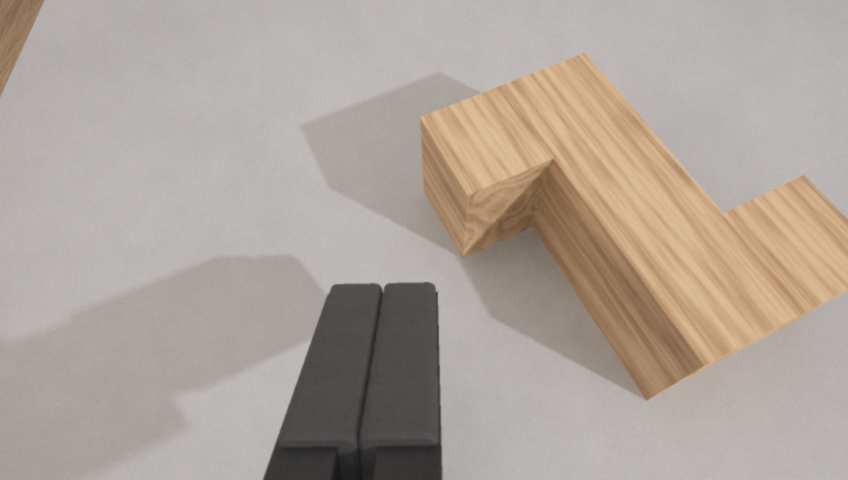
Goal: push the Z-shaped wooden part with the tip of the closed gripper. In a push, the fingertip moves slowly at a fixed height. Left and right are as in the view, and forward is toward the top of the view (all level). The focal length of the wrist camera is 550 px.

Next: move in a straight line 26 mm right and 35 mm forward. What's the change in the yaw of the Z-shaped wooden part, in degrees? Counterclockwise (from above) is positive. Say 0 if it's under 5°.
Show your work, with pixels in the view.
The push goes from (385, 316) to (508, 163).
In the view, it goes mostly up.
The center of mass is at (615, 221). Projected to the push's height, it's at (626, 201).
The push's line passes left of the center of mass.
Pushing up, left of the center of mass, turns it clockwise.
Answer: -19
